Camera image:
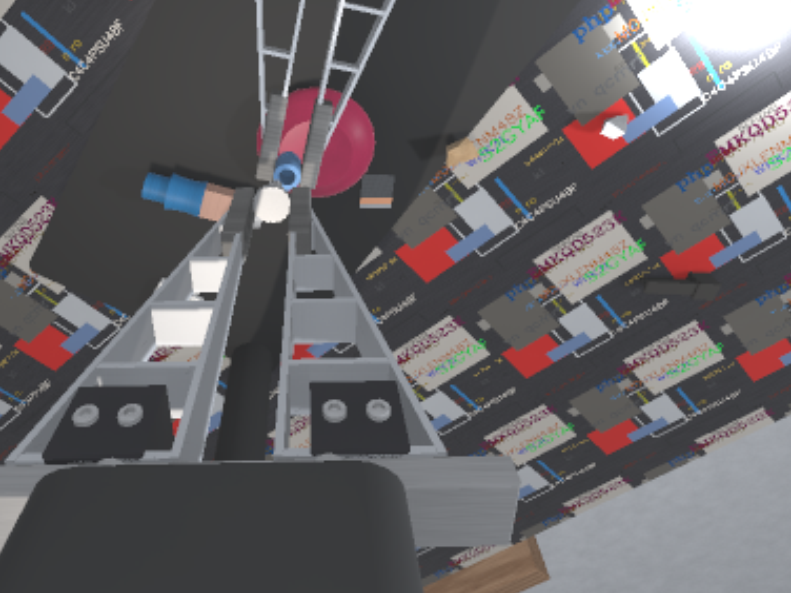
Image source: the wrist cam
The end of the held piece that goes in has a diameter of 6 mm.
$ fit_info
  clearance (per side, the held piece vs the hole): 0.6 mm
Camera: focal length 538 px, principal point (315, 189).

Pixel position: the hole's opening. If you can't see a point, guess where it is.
(287, 177)

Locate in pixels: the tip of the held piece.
(275, 185)

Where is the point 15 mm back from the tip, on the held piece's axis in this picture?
(273, 197)

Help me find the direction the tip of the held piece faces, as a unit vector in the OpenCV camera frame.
[-0.02, -0.30, 0.95]

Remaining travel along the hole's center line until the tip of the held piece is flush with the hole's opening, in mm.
Hard to tell at this size: about 0 to 20 mm. A closer look would settle it.

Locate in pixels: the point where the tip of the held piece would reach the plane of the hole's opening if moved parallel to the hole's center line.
(275, 183)

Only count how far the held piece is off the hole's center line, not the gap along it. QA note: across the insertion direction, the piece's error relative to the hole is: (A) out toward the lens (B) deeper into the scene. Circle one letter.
B
